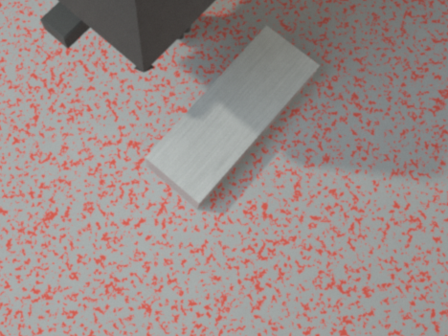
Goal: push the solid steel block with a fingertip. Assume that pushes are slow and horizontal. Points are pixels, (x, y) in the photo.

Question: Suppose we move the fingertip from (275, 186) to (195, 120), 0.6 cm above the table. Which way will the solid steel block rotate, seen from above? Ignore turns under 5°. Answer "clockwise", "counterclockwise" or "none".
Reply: clockwise
